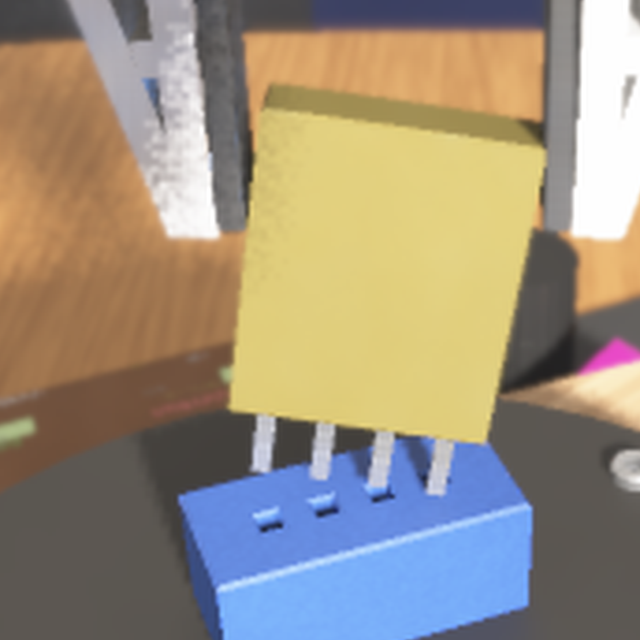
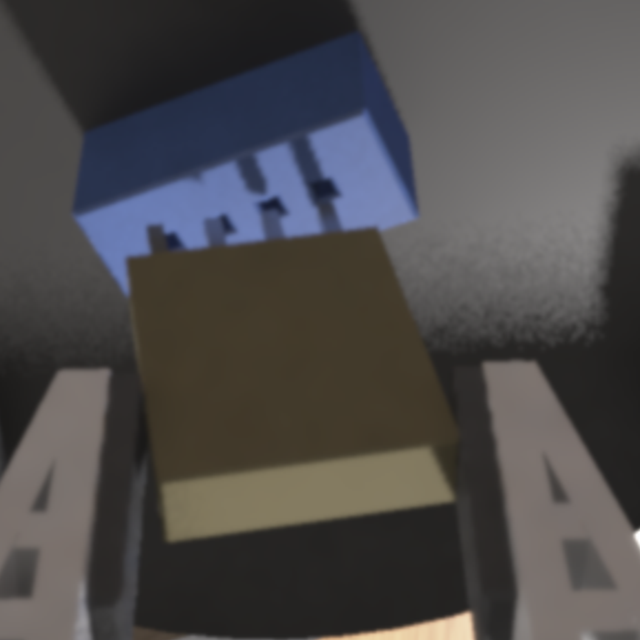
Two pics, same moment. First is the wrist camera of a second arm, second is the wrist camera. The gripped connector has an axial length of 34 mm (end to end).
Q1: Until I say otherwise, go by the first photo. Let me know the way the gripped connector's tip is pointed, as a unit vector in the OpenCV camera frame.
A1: [-0.14, 0.78, 0.61]
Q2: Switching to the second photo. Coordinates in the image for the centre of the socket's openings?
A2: (245, 217)
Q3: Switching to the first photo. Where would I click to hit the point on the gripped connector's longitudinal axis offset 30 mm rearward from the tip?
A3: (397, 162)
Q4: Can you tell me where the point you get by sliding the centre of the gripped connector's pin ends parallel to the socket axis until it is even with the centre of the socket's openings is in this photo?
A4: (349, 491)
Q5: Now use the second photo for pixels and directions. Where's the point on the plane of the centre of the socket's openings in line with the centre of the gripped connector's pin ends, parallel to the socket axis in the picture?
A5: (240, 210)
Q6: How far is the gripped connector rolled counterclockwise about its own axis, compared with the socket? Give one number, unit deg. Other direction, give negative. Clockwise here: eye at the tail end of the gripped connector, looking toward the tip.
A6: -22
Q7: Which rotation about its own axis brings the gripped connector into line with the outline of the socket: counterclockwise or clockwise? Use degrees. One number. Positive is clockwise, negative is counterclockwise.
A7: -22
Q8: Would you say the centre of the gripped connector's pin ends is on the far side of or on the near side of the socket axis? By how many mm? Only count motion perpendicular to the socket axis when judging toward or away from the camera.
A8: near side, 0.9 mm
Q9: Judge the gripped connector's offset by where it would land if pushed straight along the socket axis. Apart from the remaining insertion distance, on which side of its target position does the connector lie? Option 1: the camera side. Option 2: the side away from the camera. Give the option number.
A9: 1
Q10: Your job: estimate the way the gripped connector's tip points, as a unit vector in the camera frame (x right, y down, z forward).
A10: [-0.16, -0.52, 0.84]
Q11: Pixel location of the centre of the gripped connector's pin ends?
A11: (240, 221)
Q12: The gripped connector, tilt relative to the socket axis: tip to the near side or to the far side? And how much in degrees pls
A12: far side, 5°
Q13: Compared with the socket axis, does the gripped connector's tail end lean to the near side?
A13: yes
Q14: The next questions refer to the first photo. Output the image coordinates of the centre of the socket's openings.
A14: (352, 498)
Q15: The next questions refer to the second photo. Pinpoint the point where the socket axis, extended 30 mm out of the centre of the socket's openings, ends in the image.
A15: (241, 474)
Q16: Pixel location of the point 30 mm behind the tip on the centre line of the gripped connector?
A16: (301, 452)
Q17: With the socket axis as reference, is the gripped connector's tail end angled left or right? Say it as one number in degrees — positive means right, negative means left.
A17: +9
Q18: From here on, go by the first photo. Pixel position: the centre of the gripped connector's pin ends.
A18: (348, 478)
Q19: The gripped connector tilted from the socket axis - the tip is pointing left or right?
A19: left
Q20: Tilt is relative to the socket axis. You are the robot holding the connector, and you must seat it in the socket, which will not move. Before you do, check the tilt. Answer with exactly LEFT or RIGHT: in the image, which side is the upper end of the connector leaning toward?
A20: RIGHT
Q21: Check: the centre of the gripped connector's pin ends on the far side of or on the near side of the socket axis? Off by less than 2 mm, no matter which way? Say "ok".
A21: ok
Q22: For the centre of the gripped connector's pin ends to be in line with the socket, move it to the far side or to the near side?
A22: near side
